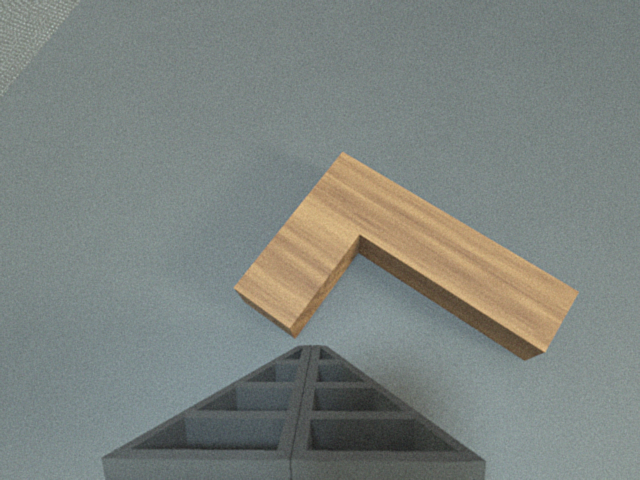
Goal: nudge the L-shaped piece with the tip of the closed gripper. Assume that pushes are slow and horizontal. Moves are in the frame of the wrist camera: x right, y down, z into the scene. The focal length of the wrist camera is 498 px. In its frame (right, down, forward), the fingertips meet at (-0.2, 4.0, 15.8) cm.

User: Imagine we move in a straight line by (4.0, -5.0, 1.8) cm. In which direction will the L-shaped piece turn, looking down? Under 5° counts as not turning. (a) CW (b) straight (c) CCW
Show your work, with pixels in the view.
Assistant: The push goes from (312, 365) to (425, 211).
In the view, it goes mostly up.
The center of mass is at (391, 257).
The push's line passes through the center of mass.
Pushing up, through the center of mass, slides it with almost no turn.
Answer: b
